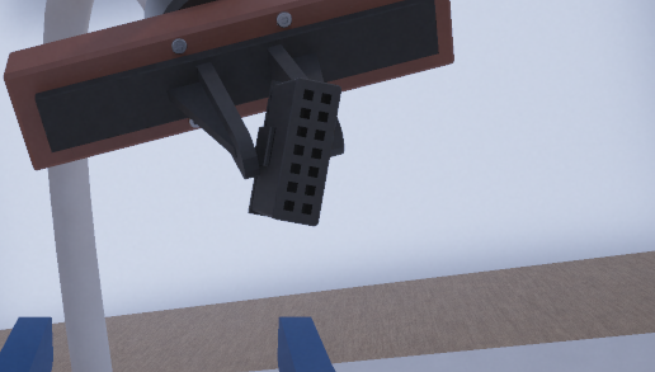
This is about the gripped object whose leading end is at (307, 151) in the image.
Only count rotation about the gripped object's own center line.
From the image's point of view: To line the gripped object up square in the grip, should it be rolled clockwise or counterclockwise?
counterclockwise
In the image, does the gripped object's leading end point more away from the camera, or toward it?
toward
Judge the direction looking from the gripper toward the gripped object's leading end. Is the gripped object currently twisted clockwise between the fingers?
no
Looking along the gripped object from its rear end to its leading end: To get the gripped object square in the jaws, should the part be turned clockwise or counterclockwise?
clockwise
